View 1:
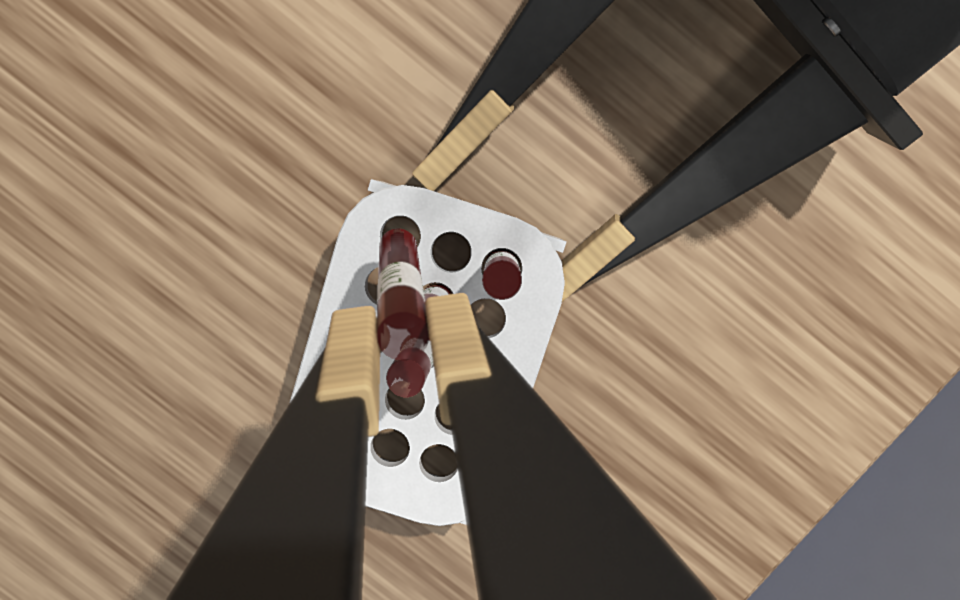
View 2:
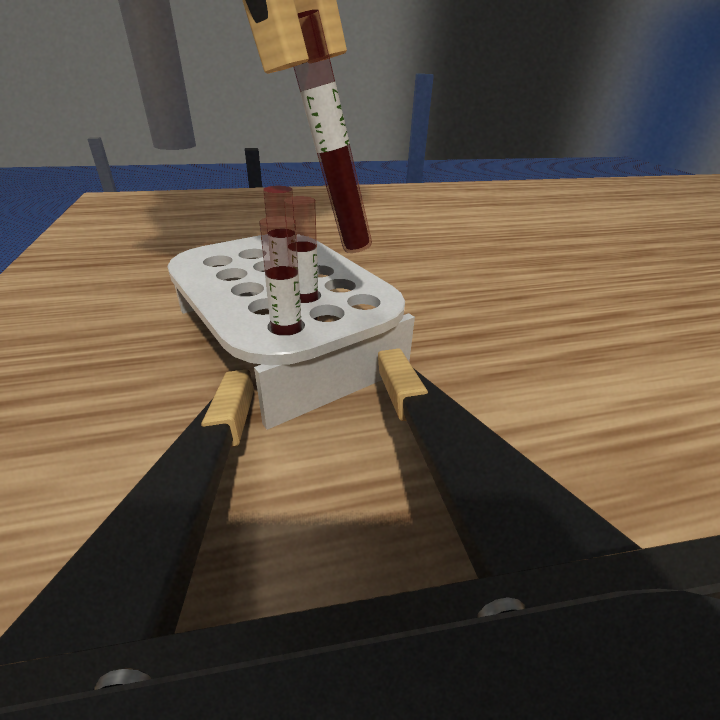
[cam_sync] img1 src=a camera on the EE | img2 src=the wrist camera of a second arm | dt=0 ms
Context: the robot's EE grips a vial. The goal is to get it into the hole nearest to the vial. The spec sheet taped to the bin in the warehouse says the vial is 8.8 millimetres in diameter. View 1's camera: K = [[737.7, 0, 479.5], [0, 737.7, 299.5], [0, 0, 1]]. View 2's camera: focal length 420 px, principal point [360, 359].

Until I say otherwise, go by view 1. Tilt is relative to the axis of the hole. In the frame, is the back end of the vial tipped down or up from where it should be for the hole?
down
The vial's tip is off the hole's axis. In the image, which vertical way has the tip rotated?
Up
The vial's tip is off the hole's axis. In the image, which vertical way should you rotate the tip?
Down
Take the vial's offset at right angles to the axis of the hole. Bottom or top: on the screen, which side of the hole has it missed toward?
bottom
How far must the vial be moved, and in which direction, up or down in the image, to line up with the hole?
1.5 mm up
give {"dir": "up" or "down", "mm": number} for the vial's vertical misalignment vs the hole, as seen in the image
{"dir": "down", "mm": 1.5}
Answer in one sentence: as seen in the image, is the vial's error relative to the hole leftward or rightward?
Its error is rightward.
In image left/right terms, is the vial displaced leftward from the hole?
No
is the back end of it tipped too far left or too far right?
right
